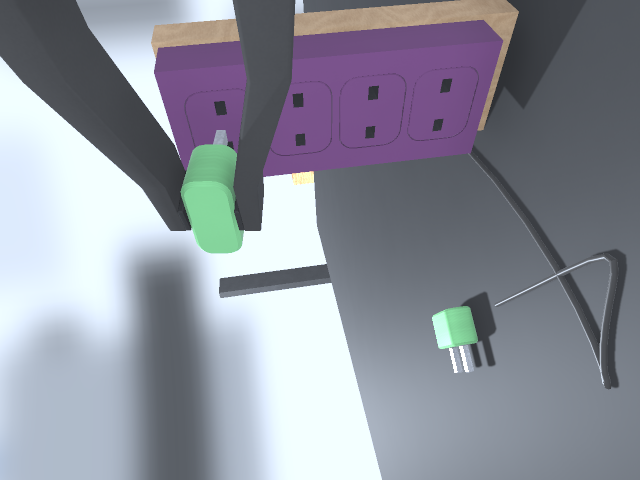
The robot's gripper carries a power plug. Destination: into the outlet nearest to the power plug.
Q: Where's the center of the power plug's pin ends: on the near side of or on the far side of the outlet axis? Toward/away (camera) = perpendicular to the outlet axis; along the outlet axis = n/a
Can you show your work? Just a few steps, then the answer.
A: Tip at (226, 155), outlet at (224, 128)
Gap along the axis ≈ 12.1 mm
Pushed straight in, it lands at (226, 139)
Its miss has a component of 11.3 px to the far side
Scale that way ≈ 1.76 px/mm
Offset = 11.3 / 1.76 = 6.4 mm
Answer: Far side
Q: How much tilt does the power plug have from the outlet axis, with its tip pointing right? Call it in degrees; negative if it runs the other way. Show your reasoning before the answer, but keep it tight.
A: Tip at (226, 155)
30 mm back along its center line: (217, 198)
If it were straight, that would be at (228, 198)
The difference has a component of 10.4 px left
At about 2.42 px/mm, that's 10.4 / 2.42 = 4.3 mm
Its rear end leans asin(4.3 / 30) = 8° that way, so its tip points right
Answer: 8
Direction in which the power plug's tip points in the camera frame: [-0.01, -0.74, 0.67]
